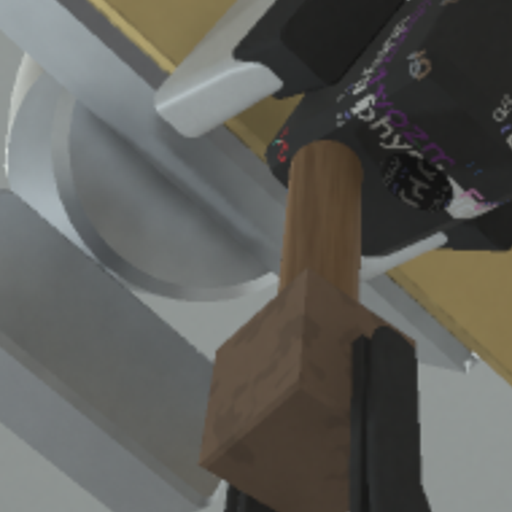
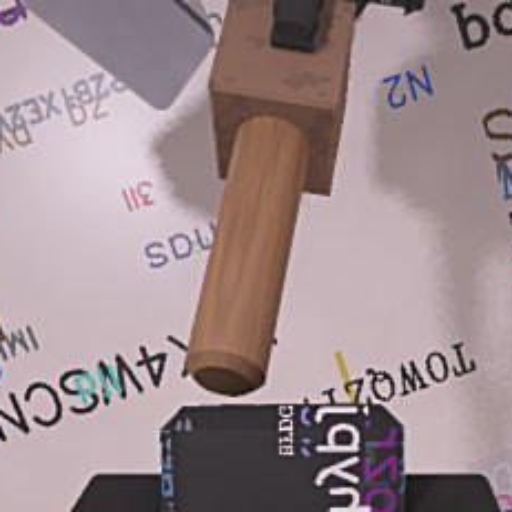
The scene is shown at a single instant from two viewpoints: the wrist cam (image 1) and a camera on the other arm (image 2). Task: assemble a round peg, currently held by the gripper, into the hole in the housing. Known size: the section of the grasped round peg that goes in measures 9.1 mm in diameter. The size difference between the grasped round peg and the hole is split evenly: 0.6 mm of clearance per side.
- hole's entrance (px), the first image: [416, 182]
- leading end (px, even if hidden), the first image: [326, 164]
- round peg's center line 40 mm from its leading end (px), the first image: [313, 393]
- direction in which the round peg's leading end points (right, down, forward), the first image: [0.00, -0.51, 0.86]
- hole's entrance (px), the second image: [308, 404]
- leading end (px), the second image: [223, 382]
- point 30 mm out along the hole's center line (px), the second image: [305, 133]
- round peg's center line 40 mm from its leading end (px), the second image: [282, 100]
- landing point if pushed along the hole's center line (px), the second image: [223, 405]
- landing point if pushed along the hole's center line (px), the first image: [335, 151]
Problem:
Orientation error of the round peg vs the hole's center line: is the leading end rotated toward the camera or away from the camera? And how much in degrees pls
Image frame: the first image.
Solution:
away, 23.3°
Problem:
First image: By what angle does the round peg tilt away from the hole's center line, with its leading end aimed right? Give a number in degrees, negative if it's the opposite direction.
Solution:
-17.4
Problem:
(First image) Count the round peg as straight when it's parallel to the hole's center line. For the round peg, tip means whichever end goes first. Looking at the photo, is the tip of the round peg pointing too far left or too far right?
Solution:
It's pointing too far left.
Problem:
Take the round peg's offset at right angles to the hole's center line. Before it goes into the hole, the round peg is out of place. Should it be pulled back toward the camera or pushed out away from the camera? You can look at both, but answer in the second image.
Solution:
Pushed out
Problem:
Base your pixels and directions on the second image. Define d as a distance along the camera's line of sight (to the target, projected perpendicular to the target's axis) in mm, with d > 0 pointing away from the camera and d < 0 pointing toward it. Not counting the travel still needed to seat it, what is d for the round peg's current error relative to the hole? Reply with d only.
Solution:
-6.3
